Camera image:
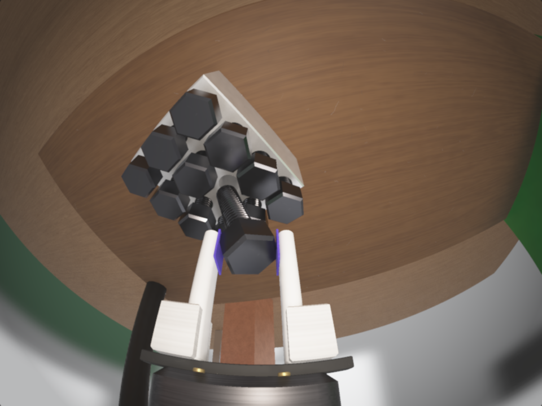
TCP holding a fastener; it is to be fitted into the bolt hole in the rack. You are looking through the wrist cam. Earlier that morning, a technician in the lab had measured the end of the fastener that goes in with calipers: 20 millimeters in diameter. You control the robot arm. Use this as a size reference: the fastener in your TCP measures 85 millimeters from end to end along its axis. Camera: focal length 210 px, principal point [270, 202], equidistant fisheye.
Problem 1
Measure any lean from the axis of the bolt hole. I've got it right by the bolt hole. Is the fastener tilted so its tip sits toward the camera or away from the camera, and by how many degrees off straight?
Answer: Tip away from the camera, 13.6°

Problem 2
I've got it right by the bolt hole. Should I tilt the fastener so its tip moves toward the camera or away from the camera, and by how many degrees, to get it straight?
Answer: Tip toward the camera, 13.6°

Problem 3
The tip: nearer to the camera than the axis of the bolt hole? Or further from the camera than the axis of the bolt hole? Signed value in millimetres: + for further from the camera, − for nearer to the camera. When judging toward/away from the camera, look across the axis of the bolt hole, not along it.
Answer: -1
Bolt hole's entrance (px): [229, 183]
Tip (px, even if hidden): [226, 194]
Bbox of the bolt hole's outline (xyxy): [218, 174, 239, 192]
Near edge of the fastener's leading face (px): [228, 185]
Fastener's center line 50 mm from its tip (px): [239, 224]
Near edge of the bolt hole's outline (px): [231, 175]
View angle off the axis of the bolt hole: 34.3°
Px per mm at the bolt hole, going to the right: 1.0
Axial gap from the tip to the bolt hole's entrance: 18 mm
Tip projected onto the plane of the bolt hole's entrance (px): [229, 183]
